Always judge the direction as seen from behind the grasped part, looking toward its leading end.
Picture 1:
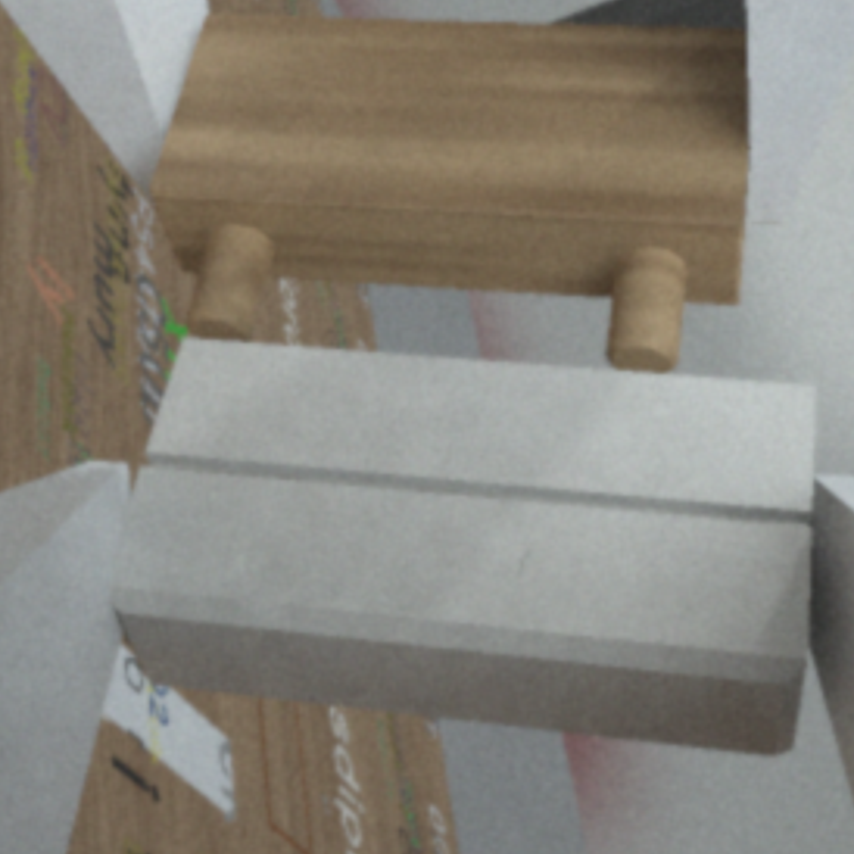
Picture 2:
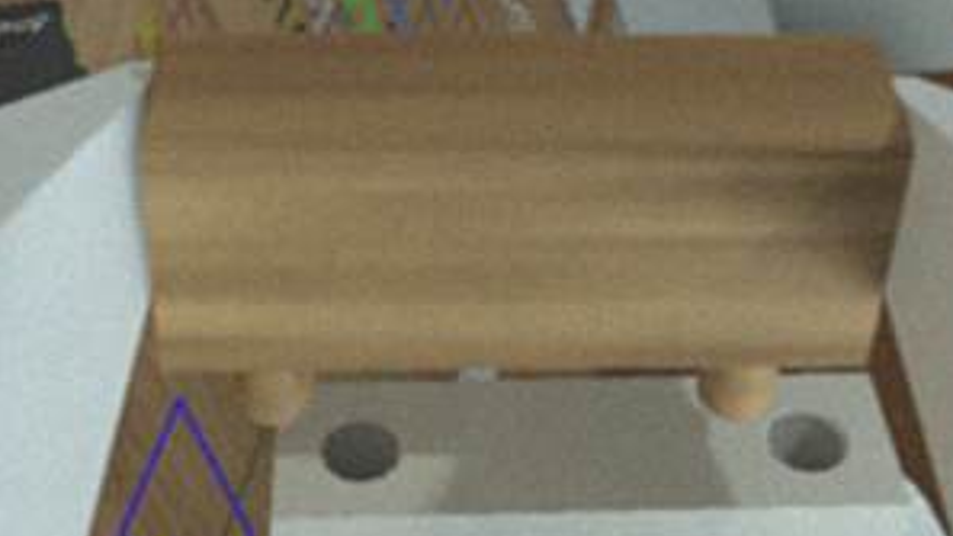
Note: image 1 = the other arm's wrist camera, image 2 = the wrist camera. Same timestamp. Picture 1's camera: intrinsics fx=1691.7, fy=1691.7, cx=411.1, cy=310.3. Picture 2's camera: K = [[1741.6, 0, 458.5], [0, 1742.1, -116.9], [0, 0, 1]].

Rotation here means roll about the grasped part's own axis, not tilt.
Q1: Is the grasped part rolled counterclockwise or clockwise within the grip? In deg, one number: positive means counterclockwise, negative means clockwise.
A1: 3.1
